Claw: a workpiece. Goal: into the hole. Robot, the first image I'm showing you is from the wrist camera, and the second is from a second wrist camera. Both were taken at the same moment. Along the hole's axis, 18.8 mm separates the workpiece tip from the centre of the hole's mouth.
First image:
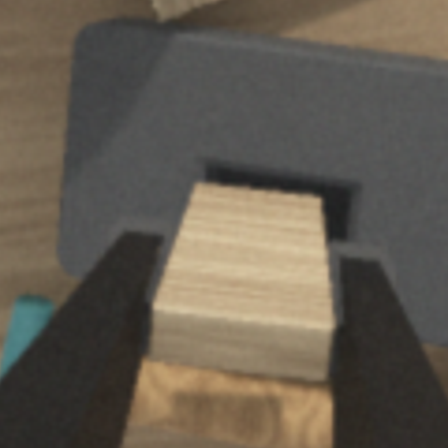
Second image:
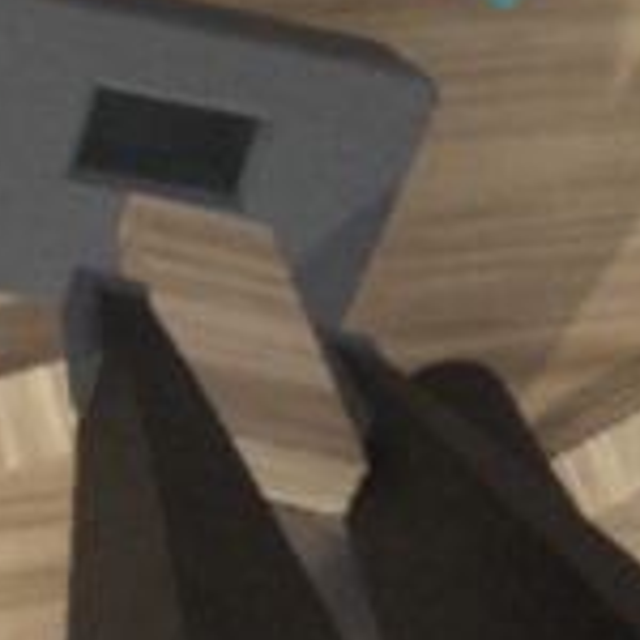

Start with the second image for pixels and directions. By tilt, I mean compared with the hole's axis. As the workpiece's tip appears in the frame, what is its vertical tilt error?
Tip tilted down
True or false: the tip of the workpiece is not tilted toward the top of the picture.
True
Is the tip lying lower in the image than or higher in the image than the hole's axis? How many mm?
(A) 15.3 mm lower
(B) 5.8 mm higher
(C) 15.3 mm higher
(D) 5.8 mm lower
D
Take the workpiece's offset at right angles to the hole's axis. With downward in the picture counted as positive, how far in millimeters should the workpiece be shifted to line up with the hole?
-5.8 mm
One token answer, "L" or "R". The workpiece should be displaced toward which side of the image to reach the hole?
R
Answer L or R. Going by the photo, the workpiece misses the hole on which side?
L
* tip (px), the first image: (256, 209)
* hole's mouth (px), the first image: (272, 214)
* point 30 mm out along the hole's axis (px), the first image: (238, 259)
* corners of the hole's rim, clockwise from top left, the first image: (203, 166), (351, 190), (342, 263), (196, 237)
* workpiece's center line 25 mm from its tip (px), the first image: (251, 252)
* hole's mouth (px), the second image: (171, 147)
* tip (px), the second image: (192, 229)
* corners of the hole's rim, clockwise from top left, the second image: (101, 90), (266, 122), (237, 200), (76, 171)
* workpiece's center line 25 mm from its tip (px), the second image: (215, 307)
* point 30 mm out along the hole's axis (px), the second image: (228, 229)
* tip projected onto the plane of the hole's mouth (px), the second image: (160, 179)
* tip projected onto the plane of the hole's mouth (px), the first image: (276, 185)
